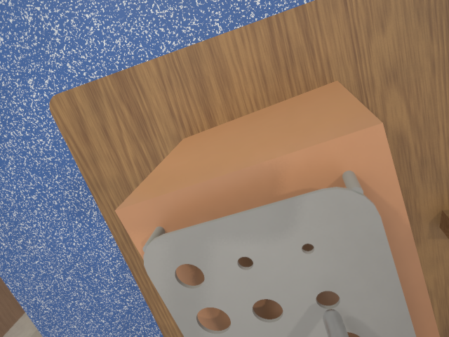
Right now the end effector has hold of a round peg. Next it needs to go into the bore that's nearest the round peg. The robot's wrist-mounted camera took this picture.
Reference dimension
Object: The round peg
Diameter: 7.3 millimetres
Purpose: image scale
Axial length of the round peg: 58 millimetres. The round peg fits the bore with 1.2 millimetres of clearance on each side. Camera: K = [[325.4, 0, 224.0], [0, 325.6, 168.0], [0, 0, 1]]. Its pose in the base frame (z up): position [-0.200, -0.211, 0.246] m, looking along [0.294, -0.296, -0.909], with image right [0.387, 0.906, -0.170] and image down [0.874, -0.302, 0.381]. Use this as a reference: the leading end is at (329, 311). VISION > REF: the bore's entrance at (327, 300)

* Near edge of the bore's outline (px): (326, 291)
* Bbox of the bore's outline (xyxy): [316, 291, 339, 308]
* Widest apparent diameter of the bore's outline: 24 px
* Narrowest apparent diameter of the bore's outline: 18 px
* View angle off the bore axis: 44 degrees
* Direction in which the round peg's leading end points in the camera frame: [0.00, -0.47, 0.88]
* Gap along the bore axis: 6.1 mm
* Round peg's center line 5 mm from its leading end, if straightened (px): (331, 321)
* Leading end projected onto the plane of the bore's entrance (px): (327, 300)

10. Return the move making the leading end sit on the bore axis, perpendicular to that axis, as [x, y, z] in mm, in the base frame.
[0.0, 0.0, 0.0]

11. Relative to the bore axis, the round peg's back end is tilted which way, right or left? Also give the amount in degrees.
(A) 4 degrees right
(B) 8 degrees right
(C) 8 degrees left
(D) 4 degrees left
B

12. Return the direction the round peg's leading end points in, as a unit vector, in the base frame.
[-0.15, -0.12, -0.98]

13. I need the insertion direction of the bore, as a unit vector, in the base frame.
[0.00, 0.00, -1.00]
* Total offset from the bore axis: 0.0 mm
